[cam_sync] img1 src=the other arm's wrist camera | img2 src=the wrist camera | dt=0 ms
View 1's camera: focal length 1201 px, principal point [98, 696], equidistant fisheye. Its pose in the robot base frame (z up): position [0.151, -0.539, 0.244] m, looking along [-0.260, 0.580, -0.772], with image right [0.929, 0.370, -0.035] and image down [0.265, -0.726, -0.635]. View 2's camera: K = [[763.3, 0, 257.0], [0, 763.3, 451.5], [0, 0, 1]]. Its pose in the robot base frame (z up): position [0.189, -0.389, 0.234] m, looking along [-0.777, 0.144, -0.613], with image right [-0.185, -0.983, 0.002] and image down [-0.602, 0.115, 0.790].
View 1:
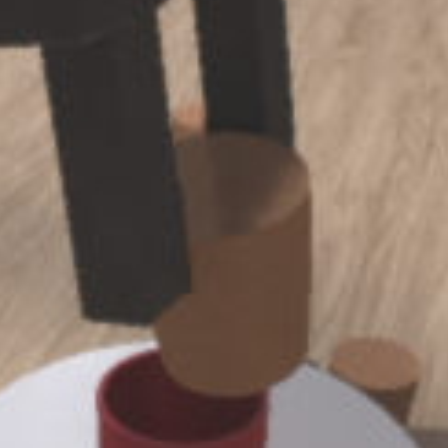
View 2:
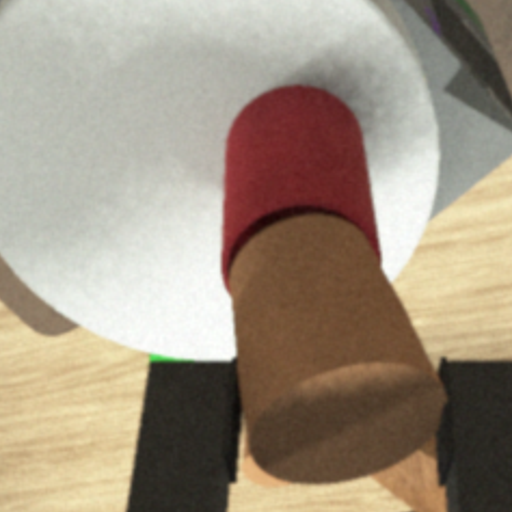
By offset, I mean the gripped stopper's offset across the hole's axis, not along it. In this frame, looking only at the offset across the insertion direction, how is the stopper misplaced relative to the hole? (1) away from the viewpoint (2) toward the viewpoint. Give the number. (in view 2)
2
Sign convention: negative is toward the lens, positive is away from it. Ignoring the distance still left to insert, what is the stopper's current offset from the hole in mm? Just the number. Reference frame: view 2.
-9.0
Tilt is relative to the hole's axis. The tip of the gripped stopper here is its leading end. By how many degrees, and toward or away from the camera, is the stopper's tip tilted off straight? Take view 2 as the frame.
5 degrees, toward the camera.
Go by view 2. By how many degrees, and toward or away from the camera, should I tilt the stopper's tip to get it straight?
5 degrees, away from the camera.
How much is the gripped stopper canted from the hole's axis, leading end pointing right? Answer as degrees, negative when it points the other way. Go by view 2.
-10
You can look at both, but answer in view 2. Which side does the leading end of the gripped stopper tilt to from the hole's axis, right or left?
Left
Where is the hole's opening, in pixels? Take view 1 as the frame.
[182, 394]
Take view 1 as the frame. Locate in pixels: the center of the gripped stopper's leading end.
[235, 346]
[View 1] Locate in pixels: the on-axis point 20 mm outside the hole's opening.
[184, 294]
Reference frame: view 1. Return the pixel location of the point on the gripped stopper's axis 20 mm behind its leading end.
[221, 248]
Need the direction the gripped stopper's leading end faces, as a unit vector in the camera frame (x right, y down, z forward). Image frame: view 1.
[0.18, 0.53, 0.83]
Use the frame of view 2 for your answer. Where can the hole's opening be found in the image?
[301, 269]
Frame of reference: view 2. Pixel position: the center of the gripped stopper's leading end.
[301, 274]
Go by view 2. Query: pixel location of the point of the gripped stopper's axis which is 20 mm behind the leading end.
[328, 366]
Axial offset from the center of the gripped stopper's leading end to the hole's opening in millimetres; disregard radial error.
12.5 mm
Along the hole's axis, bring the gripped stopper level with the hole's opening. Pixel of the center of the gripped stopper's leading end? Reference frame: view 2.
[298, 228]
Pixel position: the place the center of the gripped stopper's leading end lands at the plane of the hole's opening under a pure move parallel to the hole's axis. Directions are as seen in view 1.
[232, 407]
